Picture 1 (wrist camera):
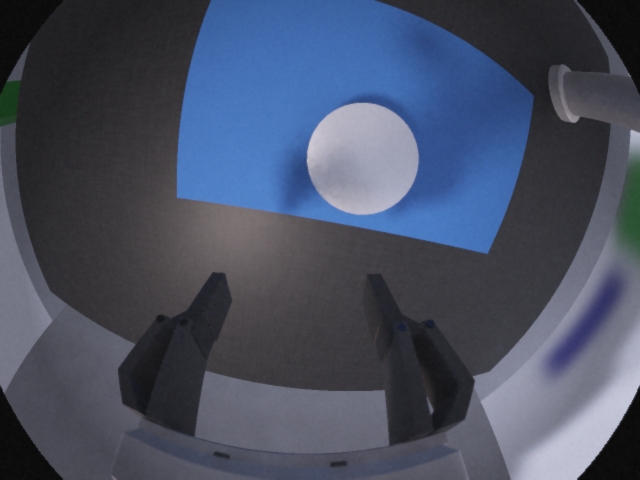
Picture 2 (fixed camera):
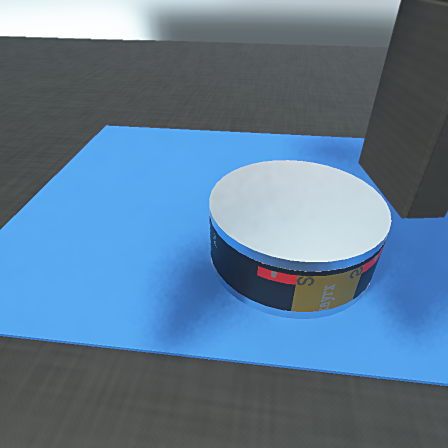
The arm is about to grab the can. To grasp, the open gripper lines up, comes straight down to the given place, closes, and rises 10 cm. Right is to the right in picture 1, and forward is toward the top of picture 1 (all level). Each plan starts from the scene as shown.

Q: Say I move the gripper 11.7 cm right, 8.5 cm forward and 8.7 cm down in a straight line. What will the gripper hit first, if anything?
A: The can

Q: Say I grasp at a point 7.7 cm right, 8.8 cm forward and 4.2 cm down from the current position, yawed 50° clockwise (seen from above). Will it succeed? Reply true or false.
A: false

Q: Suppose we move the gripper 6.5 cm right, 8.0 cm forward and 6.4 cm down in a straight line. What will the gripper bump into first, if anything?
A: The can

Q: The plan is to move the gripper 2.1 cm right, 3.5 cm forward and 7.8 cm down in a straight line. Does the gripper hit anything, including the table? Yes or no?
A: Yes
